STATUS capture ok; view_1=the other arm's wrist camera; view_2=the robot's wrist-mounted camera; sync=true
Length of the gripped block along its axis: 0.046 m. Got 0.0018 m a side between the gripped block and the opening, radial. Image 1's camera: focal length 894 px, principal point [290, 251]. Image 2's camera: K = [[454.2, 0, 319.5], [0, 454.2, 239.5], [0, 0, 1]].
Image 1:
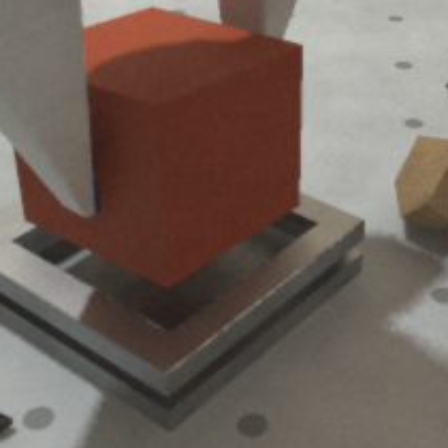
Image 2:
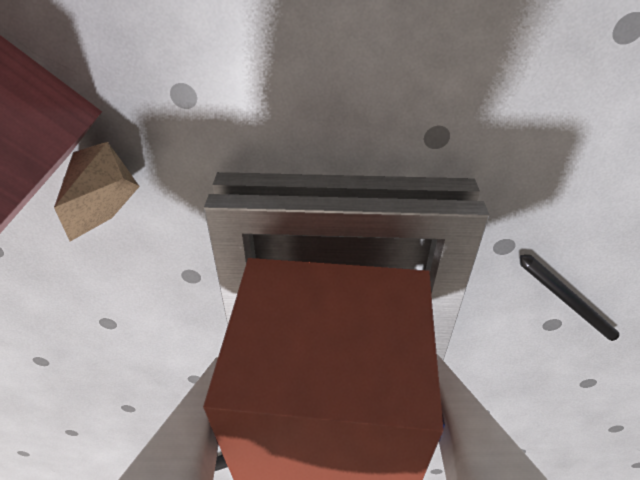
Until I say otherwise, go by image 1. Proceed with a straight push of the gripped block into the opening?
No. Tilt the gripped block's back end 5° toward the camera, pivoting on its leading end. Move the gripped block 2 mm toward the camera. Then slide it straight in.
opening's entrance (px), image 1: [167, 232]
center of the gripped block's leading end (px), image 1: [164, 213]
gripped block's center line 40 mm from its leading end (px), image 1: [155, 74]
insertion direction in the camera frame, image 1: [-0.02, 0.80, 0.59]
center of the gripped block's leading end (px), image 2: [336, 317]
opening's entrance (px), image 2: [339, 303]
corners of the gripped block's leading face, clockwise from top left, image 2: [248, 257], [429, 270], [406, 366], [265, 354]
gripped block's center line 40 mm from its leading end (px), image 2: [324, 439]
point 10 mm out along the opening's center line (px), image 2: [339, 327]
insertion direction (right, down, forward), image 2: [0.04, -0.66, 0.75]
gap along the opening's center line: 5 mm
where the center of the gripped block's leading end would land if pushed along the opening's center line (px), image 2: [336, 306]
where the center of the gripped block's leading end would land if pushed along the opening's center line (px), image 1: [166, 228]
